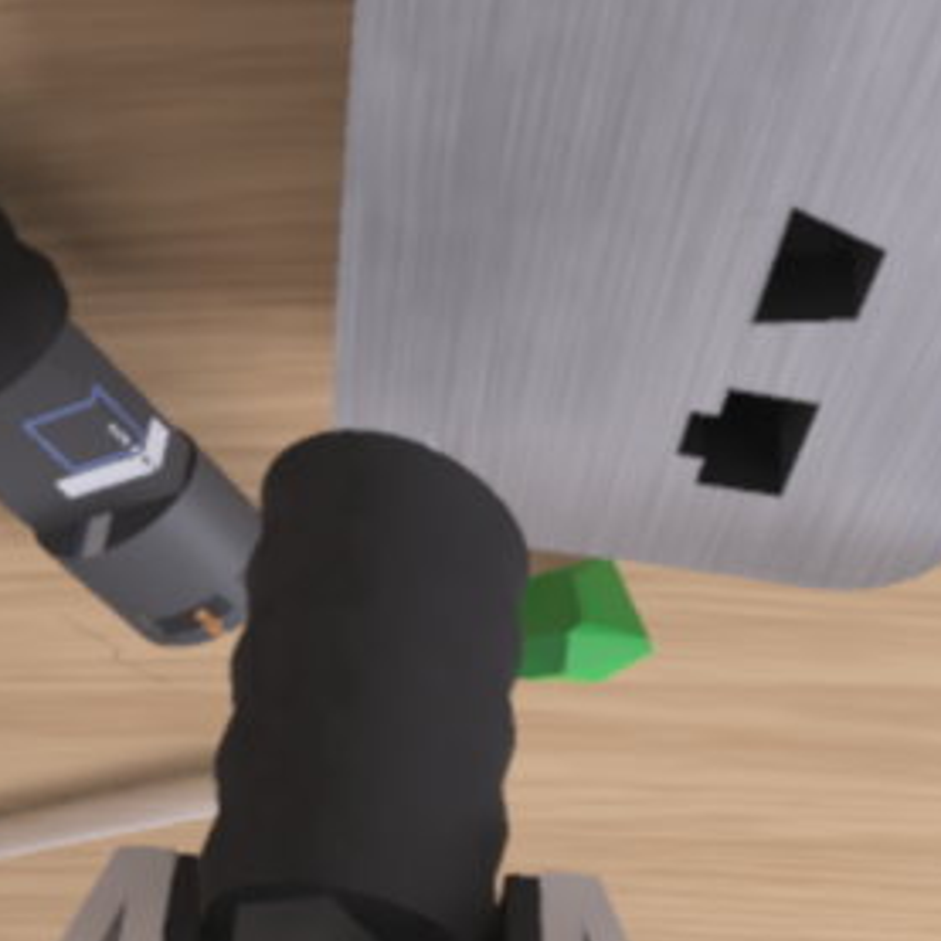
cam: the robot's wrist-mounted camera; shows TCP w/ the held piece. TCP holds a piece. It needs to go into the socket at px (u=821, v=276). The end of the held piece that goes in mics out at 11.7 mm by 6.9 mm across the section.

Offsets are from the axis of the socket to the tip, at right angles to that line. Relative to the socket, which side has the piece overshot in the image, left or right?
Left

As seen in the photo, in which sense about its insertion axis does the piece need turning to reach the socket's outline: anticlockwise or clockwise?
clockwise

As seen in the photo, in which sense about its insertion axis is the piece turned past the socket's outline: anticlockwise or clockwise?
anticlockwise

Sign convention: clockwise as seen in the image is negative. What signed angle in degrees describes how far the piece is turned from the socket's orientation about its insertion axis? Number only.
26

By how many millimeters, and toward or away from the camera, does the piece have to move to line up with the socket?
15 mm toward the camera.

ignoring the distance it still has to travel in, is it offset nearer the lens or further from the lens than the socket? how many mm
further from the lens, 15 mm
